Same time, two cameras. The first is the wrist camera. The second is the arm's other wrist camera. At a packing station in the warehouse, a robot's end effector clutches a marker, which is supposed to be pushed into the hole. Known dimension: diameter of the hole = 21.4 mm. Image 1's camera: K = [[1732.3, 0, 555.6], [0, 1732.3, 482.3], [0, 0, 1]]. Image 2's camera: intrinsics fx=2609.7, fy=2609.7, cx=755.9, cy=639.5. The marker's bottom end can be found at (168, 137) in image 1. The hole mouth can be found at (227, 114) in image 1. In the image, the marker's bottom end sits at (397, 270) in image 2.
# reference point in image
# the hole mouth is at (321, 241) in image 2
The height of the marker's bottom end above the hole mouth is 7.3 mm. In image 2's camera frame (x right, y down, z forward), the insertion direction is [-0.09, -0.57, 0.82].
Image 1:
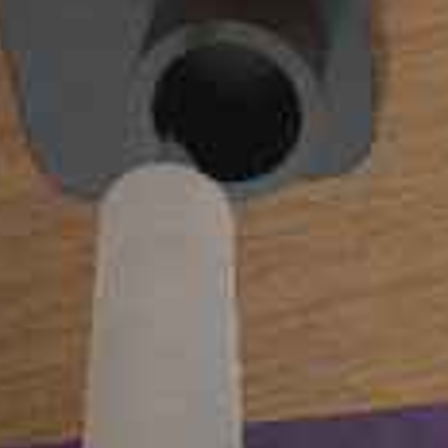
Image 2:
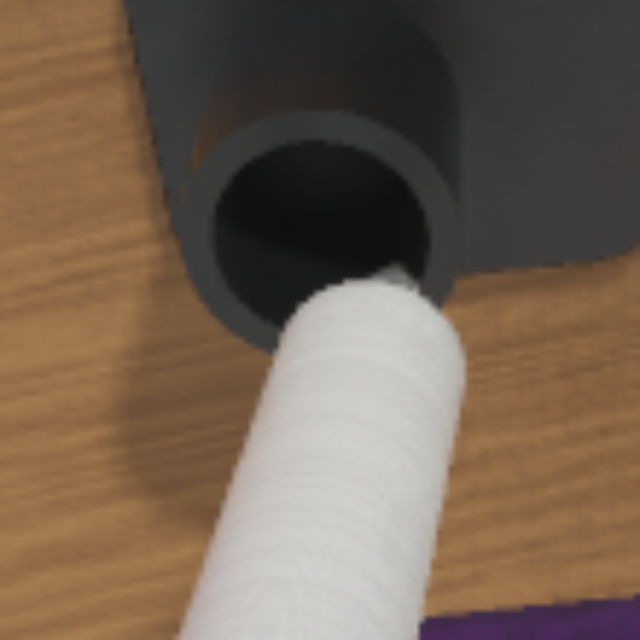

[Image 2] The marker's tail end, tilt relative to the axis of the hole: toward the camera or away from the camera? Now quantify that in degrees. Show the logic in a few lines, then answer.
If it were straight, the marker would be seen about 27° from end-on
It's seen about 23° from end-on
Its tail end leans 27 - 23 = 4° toward the camera, so its leading end points away from the camera
Answer: toward, 4 degrees

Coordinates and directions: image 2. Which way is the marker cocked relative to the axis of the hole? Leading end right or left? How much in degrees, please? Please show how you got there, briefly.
Leading end at (397, 270)
50 mm back along its center line: (335, 507)
If it were straight, that would be at (384, 548)
The difference has a component of 52.4 px left
At about 12.53 px/mm, that's 52.4 / 12.53 = 4.2 mm
Its tail end leans asin(4.2 / 50) = 5° that way, so its leading end points right
Answer: right, 5 degrees
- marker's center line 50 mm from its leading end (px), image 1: (165, 337)
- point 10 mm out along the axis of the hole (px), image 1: (222, 142)
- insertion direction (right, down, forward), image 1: [-0.09, -0.57, 0.82]
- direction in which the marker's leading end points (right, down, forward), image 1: [-0.16, -0.62, 0.76]
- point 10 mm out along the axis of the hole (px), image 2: (316, 287)
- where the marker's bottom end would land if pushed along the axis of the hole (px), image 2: (399, 237)
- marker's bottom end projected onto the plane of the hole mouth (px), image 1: (173, 116)
